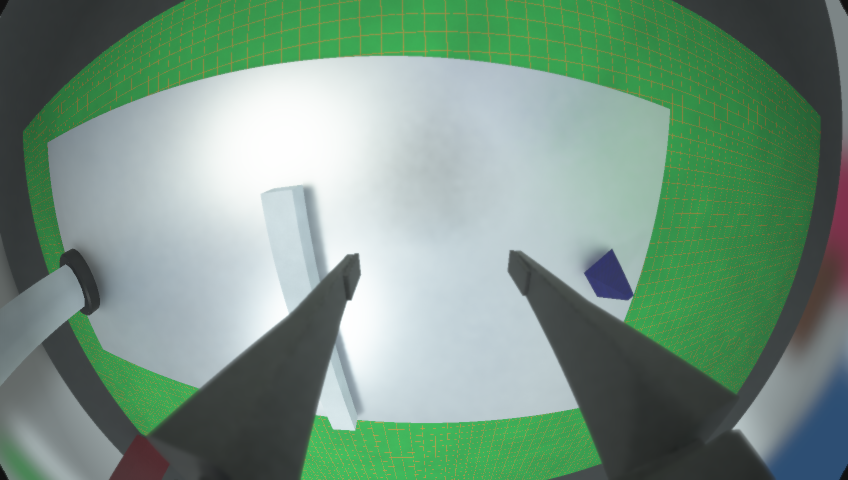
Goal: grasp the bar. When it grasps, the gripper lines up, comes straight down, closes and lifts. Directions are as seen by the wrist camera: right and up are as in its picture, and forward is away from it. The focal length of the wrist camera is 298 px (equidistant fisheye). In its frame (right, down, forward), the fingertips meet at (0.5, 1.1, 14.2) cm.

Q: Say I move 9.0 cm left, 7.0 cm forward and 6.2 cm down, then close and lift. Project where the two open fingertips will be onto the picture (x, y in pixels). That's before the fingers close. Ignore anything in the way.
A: (273, 331) and (359, 336)

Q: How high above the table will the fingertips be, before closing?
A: 0.9 cm

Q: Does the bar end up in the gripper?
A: Yes
